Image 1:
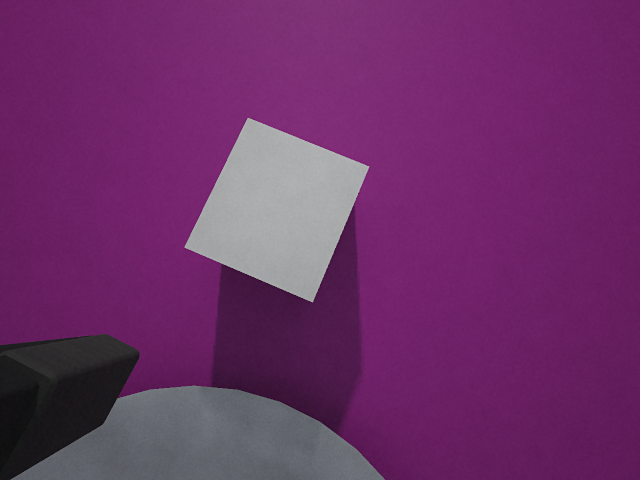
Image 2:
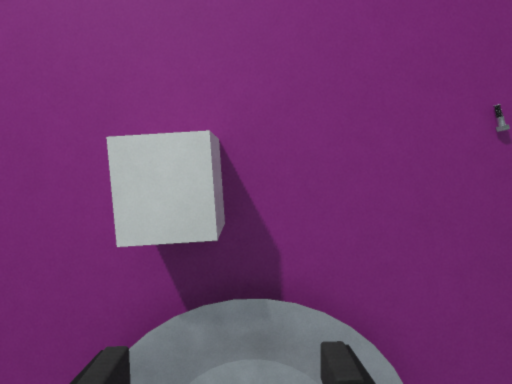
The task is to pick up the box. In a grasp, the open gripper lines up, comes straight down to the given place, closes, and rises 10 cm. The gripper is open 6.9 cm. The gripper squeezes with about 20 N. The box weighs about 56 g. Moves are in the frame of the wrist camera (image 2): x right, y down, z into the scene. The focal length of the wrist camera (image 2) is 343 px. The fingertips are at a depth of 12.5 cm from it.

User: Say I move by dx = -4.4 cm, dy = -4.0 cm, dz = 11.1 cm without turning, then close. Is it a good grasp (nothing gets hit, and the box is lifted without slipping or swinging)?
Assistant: Yes

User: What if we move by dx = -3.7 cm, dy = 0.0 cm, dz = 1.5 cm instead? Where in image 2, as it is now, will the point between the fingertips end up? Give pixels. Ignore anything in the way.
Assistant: (139, 344)
